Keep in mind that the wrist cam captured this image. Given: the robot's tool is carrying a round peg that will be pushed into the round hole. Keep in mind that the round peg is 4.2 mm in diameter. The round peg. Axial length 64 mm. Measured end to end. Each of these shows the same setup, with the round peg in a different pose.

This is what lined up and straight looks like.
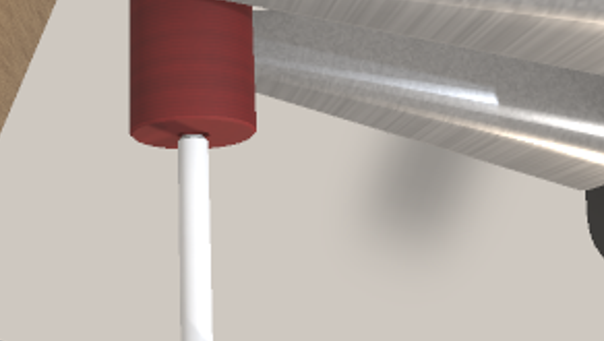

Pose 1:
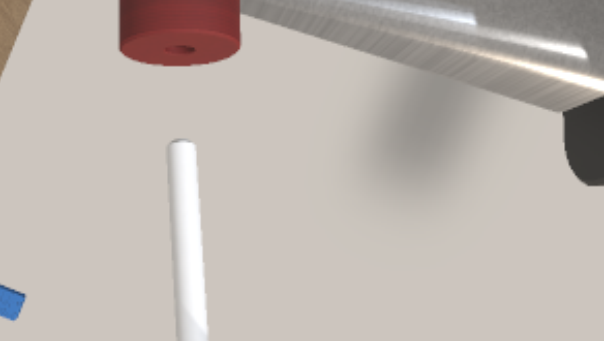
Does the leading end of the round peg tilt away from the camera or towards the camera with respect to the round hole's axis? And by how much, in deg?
Away, 8 degrees

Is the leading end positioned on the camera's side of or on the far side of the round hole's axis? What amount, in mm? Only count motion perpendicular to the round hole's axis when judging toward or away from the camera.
0 mm

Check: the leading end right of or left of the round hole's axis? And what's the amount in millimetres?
0 mm

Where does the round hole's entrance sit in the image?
(179, 50)

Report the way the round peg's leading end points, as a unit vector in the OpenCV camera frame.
[-0.05, -0.96, 0.29]

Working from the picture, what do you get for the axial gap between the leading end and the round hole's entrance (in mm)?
13 mm

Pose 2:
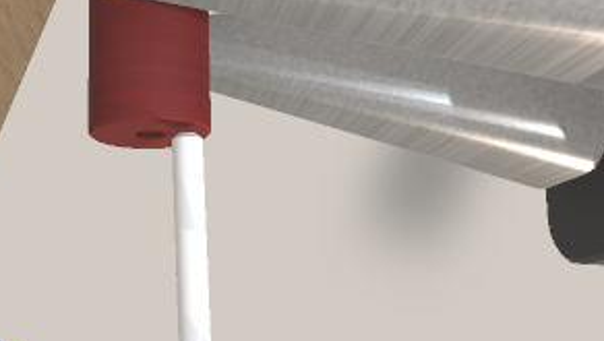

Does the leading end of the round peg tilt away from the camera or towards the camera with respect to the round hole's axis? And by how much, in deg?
Towards, 2 degrees

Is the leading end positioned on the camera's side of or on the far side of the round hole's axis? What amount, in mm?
Camera's side, 5 mm

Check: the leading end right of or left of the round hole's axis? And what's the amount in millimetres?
Right, 5 mm

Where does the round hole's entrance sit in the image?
(149, 135)

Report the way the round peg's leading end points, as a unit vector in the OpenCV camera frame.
[-0.03, -0.98, 0.18]

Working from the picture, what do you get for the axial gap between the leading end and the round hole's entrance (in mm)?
1 mm

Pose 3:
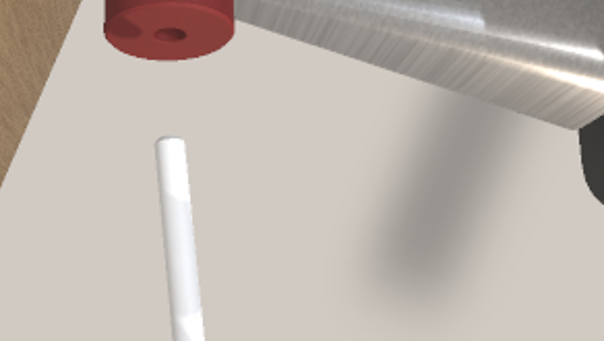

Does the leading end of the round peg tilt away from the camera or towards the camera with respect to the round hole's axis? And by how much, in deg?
Towards, 4 degrees

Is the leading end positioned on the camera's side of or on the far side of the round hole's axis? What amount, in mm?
Far side, 7 mm

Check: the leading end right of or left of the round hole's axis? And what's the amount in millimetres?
0 mm

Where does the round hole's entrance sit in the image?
(169, 35)

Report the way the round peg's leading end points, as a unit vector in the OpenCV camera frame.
[-0.09, -0.97, 0.22]

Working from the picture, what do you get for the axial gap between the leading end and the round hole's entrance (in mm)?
12 mm

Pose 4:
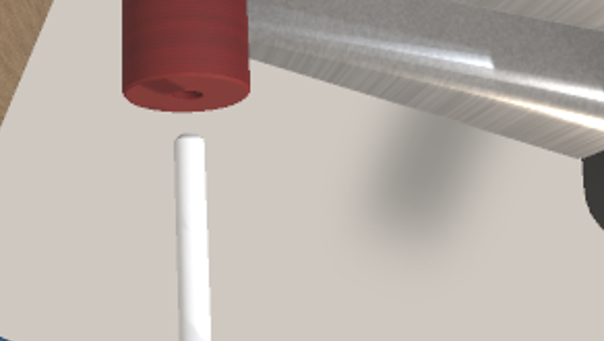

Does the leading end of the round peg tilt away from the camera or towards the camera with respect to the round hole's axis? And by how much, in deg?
Towards, 1 degree

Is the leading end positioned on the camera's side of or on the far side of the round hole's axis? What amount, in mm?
Far side, 1 mm

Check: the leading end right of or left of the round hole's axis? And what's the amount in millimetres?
0 mm

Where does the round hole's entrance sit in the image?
(186, 95)

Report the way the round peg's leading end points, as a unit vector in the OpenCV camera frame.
[-0.02, -0.98, 0.21]

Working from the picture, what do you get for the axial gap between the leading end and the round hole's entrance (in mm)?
5 mm
